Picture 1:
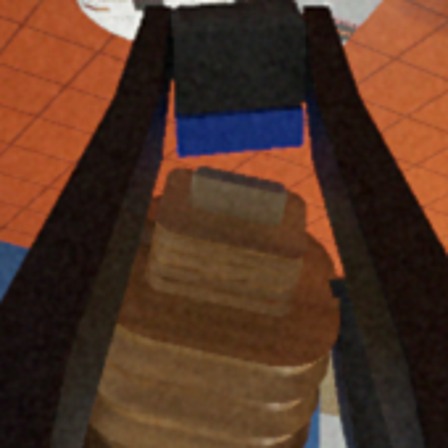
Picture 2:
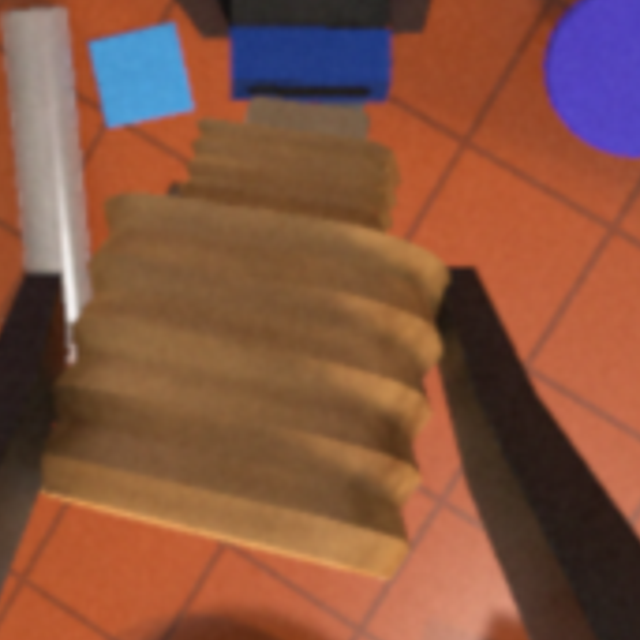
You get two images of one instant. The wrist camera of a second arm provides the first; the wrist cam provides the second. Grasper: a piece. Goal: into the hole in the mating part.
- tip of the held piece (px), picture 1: [241, 179]
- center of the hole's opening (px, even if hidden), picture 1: [238, 136]
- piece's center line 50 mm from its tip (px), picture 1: [187, 412]
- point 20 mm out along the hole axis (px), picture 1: [239, 233]
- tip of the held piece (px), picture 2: [309, 108]
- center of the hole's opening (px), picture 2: [309, 91]
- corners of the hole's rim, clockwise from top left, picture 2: [246, 84], [373, 86], [370, 97], [246, 95]
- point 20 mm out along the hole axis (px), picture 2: [309, 240]
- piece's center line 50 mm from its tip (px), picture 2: [217, 526]
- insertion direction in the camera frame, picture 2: [0.02, -0.92, 0.40]
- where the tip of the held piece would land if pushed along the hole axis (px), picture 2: [309, 76]
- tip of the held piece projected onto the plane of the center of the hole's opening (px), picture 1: [241, 157]

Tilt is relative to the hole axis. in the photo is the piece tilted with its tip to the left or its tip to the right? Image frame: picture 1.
right

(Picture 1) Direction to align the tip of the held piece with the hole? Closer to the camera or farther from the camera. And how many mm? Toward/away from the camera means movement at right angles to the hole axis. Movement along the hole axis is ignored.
farther, 5.2 mm

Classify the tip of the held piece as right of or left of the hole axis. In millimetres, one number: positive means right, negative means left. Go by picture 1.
0.5

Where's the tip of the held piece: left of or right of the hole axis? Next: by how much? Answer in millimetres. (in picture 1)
right, 0.5 mm

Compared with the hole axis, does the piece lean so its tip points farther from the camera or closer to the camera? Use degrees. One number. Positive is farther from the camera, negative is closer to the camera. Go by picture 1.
1

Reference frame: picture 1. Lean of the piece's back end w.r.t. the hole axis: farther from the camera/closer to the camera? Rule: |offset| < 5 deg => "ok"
ok

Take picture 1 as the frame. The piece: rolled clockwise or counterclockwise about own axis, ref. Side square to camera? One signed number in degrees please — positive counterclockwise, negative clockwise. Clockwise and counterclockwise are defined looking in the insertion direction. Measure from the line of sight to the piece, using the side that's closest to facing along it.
-4

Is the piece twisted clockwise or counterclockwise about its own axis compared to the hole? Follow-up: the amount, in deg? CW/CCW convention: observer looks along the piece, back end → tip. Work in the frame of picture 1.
counterclockwise, 12 deg

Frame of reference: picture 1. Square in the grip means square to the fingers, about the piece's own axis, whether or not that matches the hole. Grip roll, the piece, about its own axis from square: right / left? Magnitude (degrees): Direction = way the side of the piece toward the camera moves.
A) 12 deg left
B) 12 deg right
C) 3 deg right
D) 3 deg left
A

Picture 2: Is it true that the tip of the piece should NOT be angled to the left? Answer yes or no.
no

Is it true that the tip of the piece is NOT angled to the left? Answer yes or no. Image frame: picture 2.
yes
